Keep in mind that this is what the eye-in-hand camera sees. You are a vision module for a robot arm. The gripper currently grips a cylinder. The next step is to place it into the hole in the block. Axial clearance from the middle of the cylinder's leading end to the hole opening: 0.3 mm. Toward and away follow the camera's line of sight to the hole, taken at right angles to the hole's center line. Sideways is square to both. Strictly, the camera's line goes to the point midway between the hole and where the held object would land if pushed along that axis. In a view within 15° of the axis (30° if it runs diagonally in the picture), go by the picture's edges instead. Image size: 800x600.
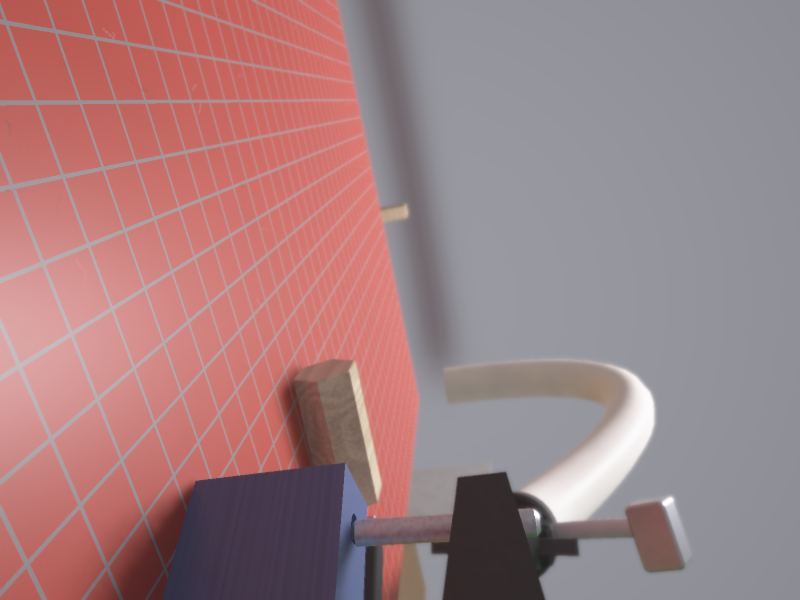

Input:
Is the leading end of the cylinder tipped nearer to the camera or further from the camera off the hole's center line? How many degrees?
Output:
2° nearer
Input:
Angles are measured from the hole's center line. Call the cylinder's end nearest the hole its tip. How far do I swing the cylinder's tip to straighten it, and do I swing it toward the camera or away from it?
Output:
2°, away from the camera
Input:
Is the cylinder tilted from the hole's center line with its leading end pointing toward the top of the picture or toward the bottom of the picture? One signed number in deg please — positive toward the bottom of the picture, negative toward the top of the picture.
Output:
-2
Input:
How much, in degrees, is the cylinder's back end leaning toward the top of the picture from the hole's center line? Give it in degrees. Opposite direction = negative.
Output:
-2
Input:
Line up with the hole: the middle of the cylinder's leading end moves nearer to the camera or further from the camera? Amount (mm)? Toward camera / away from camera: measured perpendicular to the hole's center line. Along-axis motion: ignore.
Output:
3.0 mm further
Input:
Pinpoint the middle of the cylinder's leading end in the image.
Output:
(352, 533)
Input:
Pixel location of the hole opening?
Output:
(354, 527)
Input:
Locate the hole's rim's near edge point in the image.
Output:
(351, 527)
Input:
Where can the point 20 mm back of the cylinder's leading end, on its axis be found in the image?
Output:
(439, 528)
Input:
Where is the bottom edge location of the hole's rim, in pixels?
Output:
(355, 541)
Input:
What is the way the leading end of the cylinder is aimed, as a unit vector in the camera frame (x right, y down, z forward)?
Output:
[-0.99, 0.10, 0.11]
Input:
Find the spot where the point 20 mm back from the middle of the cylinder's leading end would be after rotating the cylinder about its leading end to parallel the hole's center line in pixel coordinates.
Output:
(439, 524)
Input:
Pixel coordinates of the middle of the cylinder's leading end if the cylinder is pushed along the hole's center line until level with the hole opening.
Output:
(351, 533)
